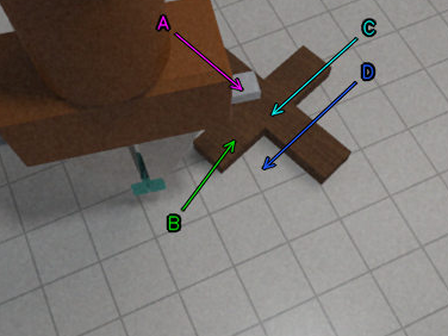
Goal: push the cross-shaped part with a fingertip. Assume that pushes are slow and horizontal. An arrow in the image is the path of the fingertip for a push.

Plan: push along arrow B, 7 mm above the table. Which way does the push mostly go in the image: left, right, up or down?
up

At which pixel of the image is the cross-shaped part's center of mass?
(263, 107)

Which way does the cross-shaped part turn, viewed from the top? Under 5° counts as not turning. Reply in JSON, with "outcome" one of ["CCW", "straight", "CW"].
{"outcome": "straight"}
